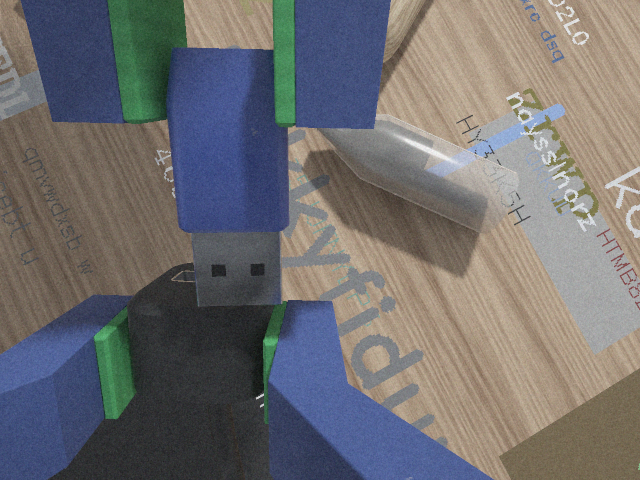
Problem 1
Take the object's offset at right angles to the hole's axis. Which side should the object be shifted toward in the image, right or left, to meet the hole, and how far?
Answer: Left, 4.9 mm
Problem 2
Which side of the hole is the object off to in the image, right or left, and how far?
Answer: Right, 4.9 mm
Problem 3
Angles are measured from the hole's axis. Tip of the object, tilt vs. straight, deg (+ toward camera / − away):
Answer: -5°
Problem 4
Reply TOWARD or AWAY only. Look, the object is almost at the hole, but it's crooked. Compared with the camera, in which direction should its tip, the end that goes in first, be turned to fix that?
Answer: TOWARD
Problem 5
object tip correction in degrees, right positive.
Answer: -2
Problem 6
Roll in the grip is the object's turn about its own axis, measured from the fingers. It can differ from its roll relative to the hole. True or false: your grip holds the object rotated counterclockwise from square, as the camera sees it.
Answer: True
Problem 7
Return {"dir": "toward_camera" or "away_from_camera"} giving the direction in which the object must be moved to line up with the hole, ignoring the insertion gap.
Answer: {"dir": "away_from_camera"}
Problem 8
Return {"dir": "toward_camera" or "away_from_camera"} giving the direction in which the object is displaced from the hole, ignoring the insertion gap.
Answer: {"dir": "toward_camera"}
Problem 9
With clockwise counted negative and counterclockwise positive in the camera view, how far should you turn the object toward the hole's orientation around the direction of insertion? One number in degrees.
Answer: -10°
